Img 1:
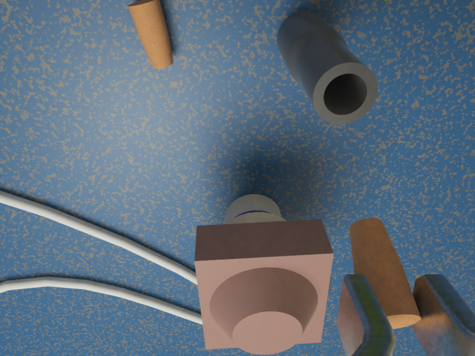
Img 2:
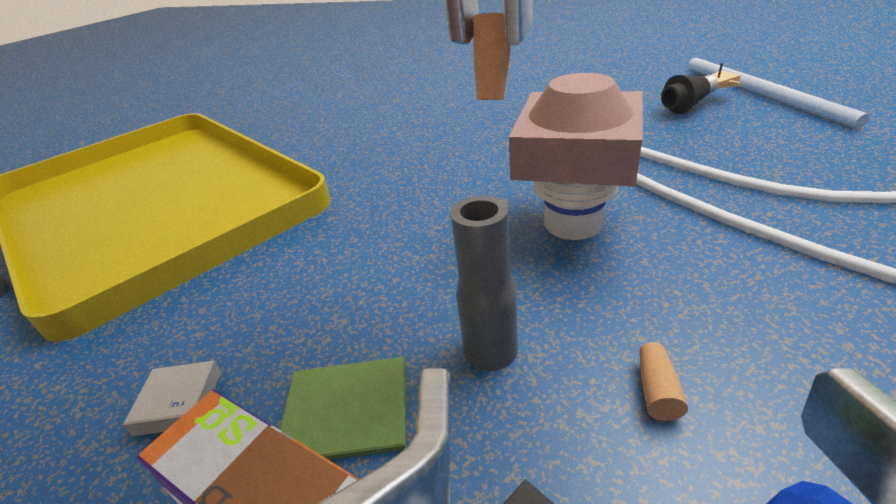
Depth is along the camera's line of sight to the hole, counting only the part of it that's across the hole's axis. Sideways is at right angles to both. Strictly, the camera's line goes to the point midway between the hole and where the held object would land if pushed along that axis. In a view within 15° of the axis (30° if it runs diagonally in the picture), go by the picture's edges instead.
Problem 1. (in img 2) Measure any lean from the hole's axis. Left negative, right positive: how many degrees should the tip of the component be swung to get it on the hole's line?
5.9°

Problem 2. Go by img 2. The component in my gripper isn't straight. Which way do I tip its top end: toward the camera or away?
Toward the camera.

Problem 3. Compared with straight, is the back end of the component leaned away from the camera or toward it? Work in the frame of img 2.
Away from the camera

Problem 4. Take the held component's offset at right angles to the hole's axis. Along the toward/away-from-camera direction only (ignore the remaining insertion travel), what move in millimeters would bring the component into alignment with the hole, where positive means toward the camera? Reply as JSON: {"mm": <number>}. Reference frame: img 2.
{"mm": 26}

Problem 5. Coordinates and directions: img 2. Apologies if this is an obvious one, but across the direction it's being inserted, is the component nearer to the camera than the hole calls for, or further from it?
further

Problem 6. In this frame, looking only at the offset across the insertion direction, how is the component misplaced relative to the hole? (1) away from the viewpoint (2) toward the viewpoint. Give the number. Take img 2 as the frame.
1

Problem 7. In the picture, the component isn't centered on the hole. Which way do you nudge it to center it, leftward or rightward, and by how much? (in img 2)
Leftward, 6 mm

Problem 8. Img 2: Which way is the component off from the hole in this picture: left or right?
right

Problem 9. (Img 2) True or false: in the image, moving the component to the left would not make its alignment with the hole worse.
True
